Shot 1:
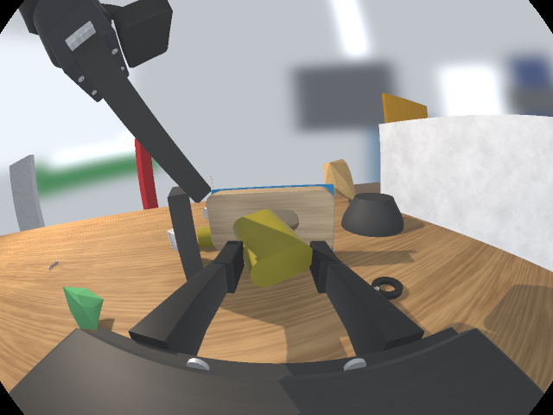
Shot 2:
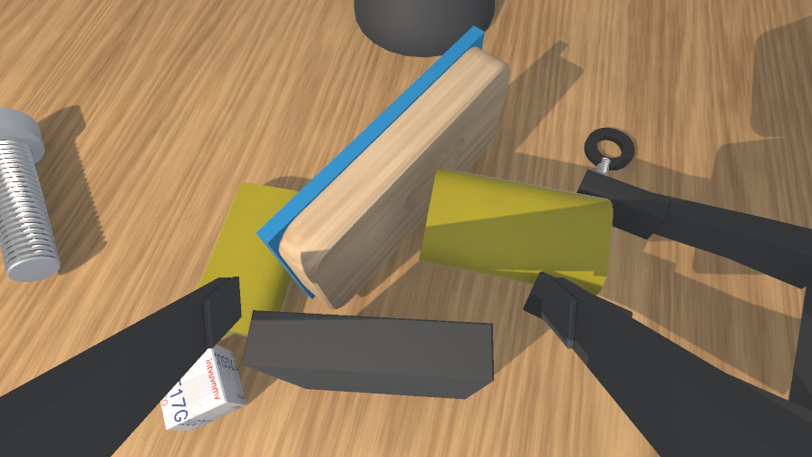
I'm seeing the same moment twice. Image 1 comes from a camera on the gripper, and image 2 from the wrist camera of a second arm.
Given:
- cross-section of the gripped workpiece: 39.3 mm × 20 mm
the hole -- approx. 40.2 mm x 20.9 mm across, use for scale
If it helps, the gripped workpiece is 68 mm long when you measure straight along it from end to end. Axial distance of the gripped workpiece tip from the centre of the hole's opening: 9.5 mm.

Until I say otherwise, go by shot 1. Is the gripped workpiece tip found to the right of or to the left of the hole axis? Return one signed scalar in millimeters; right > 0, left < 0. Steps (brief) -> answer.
Tip at (254, 224), hole at (276, 221)
Gap along the axis ≈ 9.5 mm
Pushed straight in, it lands at (257, 220)
Its miss has a component of 18.6 px left
Scale that way ≈ 1.1 px/mm
Offset = 18.6 / 1.1 = 16.9 mm
=> -16.9
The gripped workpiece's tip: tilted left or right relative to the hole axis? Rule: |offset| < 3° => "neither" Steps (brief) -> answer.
Tip at (254, 224)
50 mm back along its center line: (273, 251)
If it were straight, that would be at (233, 249)
The difference has a component of 37.0 px right
At about 1.52 px/mm, that's 37.0 / 1.52 = 24.3 mm
Its rear end leans asin(24.3 / 50) = 29° that way, so its tip points left
=> Left
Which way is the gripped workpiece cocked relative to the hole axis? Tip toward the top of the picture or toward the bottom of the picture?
Up
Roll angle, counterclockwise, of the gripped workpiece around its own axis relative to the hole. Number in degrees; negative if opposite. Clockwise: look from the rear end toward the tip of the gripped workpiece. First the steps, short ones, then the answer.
Across its tip, its midline runs from (233, 232) to (275, 216)
Matched to the hole, that would run from (232, 228) to (276, 220)
So it's rolled about 11° counterclockwise
=> 11
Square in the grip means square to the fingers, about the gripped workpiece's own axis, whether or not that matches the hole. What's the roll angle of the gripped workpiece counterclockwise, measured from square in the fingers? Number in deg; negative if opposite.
15
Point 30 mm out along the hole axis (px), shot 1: (269, 234)
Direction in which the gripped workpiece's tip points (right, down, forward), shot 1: [-0.33, -0.27, 0.90]
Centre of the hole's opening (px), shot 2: (435, 174)
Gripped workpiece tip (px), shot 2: (427, 214)
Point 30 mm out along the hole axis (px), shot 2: (494, 214)
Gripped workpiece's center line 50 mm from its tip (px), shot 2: (552, 237)
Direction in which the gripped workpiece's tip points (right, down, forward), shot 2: [-0.98, -0.19, 0.05]
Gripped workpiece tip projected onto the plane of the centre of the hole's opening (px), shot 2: (409, 200)
